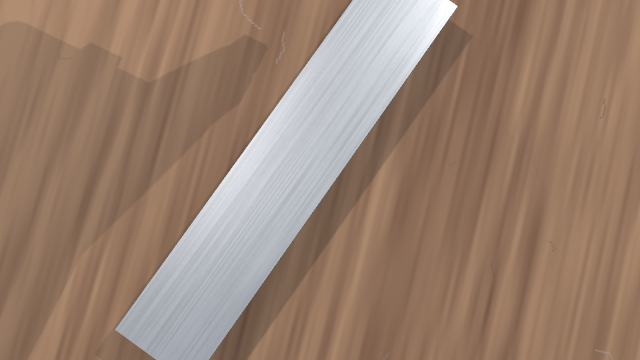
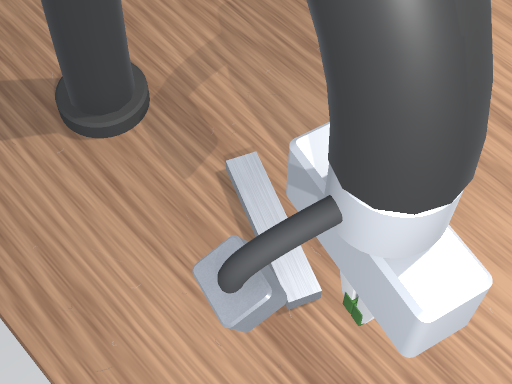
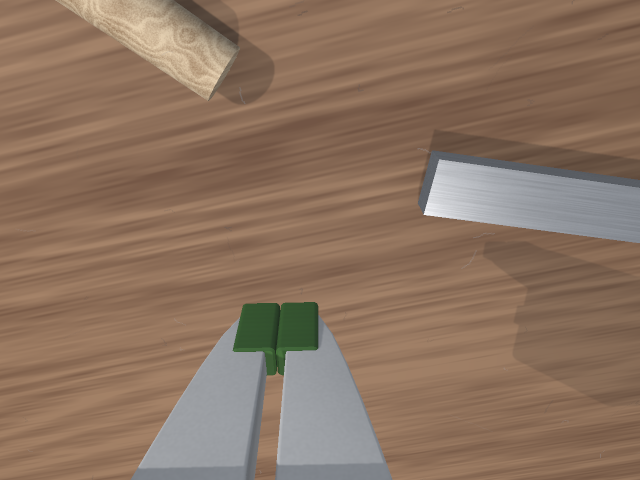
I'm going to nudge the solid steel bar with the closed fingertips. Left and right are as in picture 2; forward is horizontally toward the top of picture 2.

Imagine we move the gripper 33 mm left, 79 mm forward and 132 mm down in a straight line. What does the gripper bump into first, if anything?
The solid steel bar
